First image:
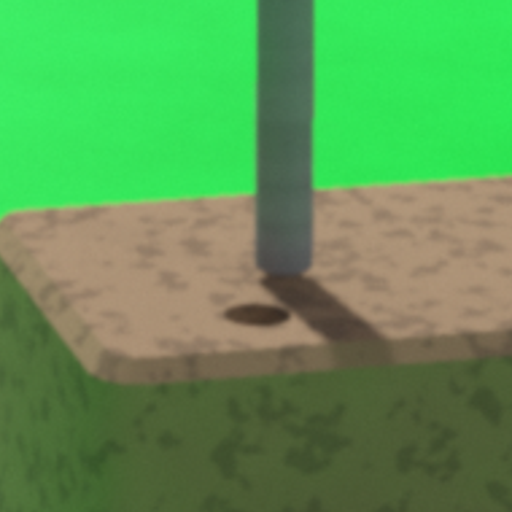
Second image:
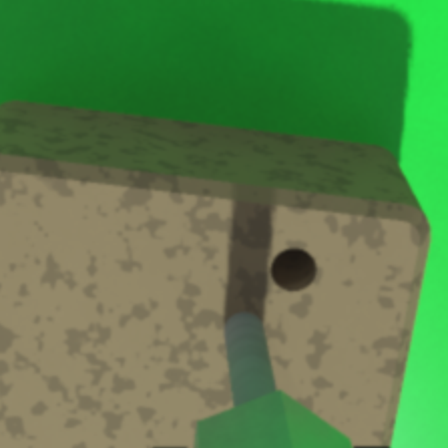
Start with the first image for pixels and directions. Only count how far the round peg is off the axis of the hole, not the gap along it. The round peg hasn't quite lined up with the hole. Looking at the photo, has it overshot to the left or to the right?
It has overshot to the right.
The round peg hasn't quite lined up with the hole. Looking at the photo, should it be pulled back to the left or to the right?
It should be pulled back to the left.
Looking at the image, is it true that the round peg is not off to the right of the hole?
No
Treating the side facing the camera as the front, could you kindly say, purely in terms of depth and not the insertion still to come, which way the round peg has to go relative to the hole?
Toward the front
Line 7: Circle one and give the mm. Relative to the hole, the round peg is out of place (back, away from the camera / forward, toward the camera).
Back, away from the camera, 10 mm
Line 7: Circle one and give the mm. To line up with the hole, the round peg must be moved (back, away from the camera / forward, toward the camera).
Forward, toward the camera, 10 mm
